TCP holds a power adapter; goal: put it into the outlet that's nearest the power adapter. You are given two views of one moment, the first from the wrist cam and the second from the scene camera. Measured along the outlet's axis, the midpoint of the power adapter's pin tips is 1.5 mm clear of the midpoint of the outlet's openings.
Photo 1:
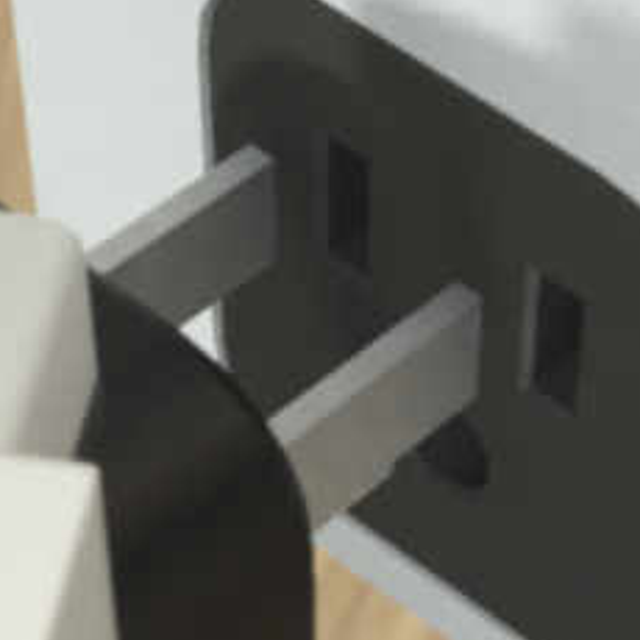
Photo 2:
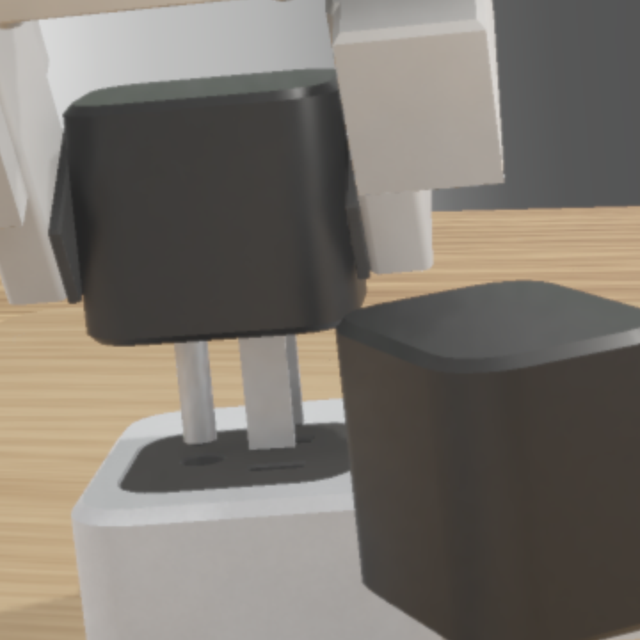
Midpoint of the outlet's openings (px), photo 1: x=441, y=357
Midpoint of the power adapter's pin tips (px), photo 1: x=367, y=346
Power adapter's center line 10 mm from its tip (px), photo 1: x=215, y=458
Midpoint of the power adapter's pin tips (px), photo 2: x=241, y=439
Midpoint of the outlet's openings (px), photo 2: x=244, y=456
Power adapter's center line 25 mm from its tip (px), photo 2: x=224, y=266
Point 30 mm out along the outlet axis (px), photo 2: x=220, y=246
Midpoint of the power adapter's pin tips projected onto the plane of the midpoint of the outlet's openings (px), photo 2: x=243, y=449
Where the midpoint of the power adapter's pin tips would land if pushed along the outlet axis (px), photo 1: x=388, y=330
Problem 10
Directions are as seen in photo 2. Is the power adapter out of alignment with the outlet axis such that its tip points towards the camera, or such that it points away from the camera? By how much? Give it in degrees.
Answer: 0 degrees
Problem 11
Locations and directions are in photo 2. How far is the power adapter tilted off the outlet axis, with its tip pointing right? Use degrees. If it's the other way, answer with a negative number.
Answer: -1
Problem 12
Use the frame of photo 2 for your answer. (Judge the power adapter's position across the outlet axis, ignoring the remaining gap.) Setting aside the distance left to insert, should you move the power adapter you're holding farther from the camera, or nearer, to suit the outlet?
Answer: Nearer
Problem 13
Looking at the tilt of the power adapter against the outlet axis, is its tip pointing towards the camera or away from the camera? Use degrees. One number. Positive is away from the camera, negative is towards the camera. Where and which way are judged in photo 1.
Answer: 0
